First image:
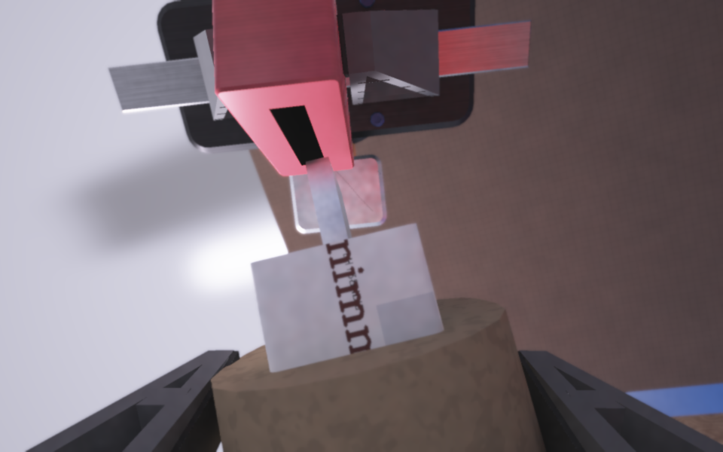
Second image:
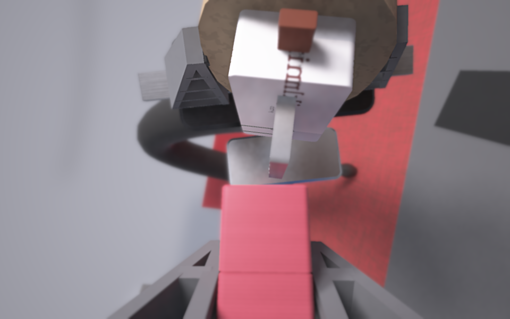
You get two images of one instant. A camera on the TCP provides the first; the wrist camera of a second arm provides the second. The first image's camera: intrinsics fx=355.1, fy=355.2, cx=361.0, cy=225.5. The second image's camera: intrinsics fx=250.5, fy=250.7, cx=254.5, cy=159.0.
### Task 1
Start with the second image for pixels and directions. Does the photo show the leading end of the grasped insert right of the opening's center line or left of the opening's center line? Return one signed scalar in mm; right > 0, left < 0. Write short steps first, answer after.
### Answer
Tip at [276, 171], opening at [265, 196]
Gap along the axis ≈ 5.0 mm
Pushed straight in, it lands at [277, 193]
Its miss has a component of 12.1 px right
Scale that way ≈ 4.18 px/mm
Offset = 12.1 / 4.18 = 2.9 mm
=> +2.9
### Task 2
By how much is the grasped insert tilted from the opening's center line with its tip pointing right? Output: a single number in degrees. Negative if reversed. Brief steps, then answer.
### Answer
Tip at [276, 171]
30 mm back along its center line: [290, 58]
If it were straight, that would be at [275, 61]
The difference has a component of 15.0 px right
At about 3.82 px/mm, that's 15.0 / 3.82 = 3.9 mm
Its rear end leans asin(3.9 / 30) = 7° that way, so its tip points left
=> -7
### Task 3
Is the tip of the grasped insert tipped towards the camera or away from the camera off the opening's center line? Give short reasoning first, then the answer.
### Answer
Tip at [276, 171]
30 mm back along its center line: [290, 58]
If it were straight, that would be at [275, 61]
The difference has a component of 3.1 px towards the camera
At about 2.46 px/mm, that's 3.1 / 2.46 = 1.3 mm
Its rear end leans asin(1.3 / 30) = 2° that way, so its tip points away from the camera
=> Away
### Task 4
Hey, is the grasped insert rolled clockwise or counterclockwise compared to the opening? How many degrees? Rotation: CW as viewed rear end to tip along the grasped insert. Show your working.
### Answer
Across its tip, its midline runs from [269, 170] to [284, 172]
Matched to the opening, that would run from [269, 170] to [284, 172]
So it's rolled about 0°
=> 0°
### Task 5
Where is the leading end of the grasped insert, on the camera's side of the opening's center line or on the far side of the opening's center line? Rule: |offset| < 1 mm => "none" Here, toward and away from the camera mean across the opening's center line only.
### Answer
Camera's side
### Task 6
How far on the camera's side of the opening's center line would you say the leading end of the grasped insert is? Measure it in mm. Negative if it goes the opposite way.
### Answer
+5.2
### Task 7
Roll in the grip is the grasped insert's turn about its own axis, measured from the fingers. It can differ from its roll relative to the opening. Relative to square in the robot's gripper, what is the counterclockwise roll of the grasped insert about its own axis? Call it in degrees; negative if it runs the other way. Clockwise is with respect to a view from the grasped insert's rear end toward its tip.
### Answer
-1
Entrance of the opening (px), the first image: [302, 141]
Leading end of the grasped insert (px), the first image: [325, 177]
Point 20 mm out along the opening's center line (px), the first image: [311, 257]
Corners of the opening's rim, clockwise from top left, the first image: [268, 109], [304, 105], [326, 163], [301, 165]
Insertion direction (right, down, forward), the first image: [-0.10, -0.98, 0.18]
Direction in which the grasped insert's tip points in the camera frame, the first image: [-0.23, -0.96, 0.13]
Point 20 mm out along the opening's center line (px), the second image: [264, 122]
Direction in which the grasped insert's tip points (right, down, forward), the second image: [-0.14, 0.97, -0.21]
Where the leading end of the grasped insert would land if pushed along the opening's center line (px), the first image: [323, 151]
